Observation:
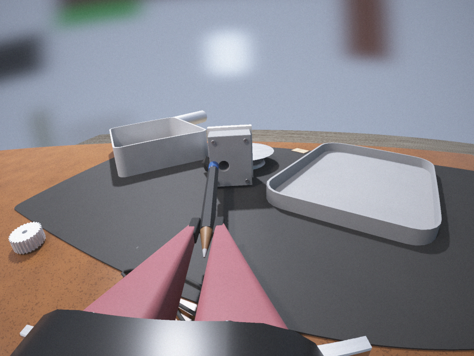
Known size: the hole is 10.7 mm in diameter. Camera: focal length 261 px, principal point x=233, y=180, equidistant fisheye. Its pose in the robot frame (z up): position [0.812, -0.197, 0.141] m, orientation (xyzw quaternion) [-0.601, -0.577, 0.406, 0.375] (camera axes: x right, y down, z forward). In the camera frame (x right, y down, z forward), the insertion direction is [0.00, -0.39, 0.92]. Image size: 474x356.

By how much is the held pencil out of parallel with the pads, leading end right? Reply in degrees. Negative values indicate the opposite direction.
-1
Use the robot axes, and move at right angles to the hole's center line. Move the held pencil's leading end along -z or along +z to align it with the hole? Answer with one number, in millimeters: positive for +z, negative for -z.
-4.8
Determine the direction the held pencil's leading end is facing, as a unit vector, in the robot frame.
[-1.00, -0.02, 0.03]
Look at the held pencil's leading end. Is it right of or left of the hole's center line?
left
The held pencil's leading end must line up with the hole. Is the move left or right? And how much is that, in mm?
10.1 mm right
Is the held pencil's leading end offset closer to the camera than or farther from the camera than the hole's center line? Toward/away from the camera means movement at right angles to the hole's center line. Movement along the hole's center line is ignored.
closer
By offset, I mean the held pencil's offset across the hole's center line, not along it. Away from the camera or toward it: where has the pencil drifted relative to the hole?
Toward it
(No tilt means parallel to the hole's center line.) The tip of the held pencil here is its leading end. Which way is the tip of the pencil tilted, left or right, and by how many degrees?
Left, 2 degrees
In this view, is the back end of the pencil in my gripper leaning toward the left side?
No
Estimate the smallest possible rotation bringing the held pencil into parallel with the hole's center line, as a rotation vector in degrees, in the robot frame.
[0, -2, -1]
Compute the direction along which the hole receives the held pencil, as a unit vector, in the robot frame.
[-1.00, 0.00, 0.00]
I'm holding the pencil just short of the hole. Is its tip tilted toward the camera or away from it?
Toward the camera.
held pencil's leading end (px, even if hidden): x=213, y=165
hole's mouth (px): x=223, y=166
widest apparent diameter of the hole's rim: 10 px
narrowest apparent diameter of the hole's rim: 10 px
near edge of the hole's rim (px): x=224, y=161
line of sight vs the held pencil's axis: 22°
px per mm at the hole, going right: 1.0
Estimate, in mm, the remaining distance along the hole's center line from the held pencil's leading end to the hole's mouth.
Hard to tell from this far: probably 1 to 28 mm. A closer look would settle it.
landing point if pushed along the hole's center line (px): x=214, y=162
